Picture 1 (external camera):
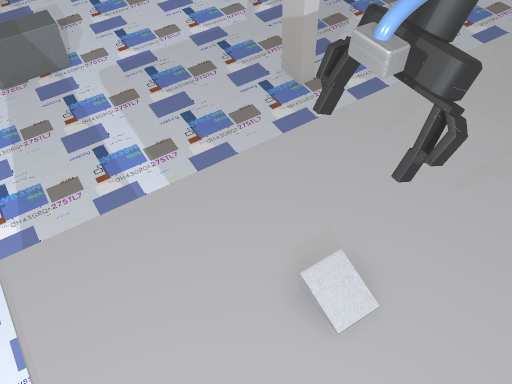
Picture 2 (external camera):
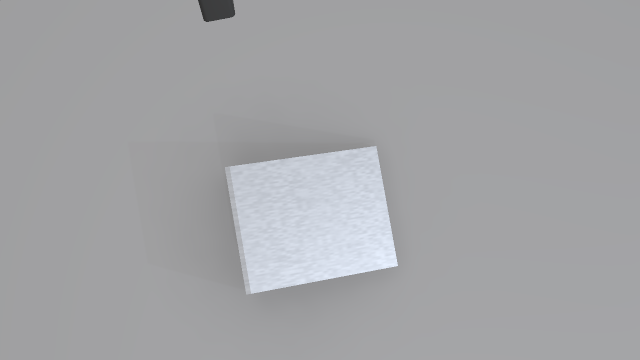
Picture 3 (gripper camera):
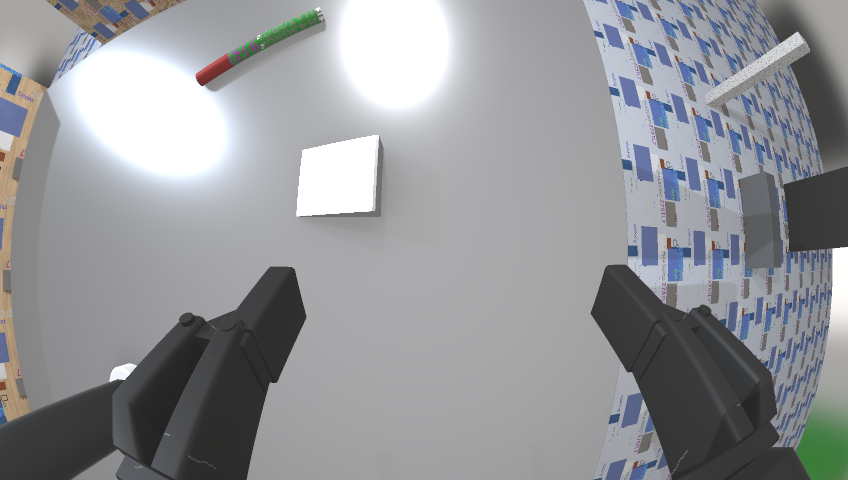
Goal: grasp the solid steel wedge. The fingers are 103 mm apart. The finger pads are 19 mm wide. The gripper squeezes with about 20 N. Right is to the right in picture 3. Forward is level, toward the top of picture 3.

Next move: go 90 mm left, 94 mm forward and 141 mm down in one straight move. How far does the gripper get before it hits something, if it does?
About 154 mm
